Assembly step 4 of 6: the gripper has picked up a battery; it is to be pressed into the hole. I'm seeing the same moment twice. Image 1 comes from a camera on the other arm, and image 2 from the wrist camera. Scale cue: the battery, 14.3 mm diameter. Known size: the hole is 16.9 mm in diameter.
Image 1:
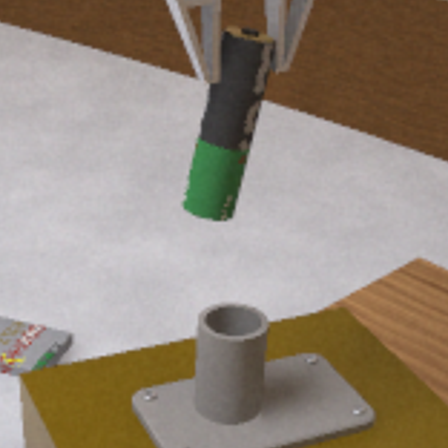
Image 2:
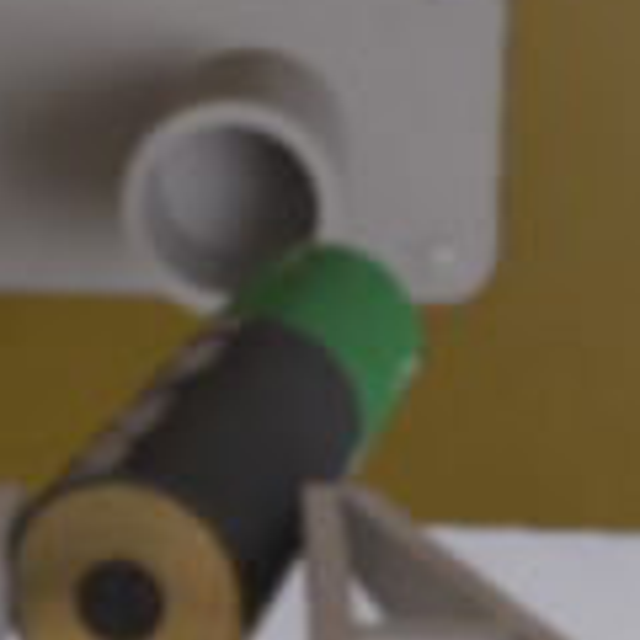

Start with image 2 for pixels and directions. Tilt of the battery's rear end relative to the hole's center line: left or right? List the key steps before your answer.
Tip at [326, 331]
50 mm back along its center line: [123, 598]
If it were straight, that would be at [300, 614]
The difference has a component of 178.7 px left
At about 18.62 px/mm, that's 178.7 / 18.62 = 9.6 mm
Its rear end leans asin(9.6 / 50) = 11° that way, so its tip points right
So: Left
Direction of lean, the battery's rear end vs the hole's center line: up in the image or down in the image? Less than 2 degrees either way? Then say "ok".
ok
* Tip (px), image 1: [207, 211]
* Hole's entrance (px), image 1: [233, 320]
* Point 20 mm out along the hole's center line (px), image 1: [237, 260]
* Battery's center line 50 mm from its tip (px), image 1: [250, 34]
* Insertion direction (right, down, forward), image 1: [-0.04, 0.84, 0.54]
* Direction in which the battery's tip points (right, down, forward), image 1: [-0.22, 0.86, 0.46]
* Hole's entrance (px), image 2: [231, 210]
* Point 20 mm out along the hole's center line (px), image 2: [214, 268]
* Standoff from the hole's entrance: 37.2 mm
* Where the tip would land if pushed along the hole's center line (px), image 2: [337, 211]
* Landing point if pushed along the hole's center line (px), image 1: [202, 327]
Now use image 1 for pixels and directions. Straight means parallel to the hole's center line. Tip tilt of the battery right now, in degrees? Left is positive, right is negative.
+10°
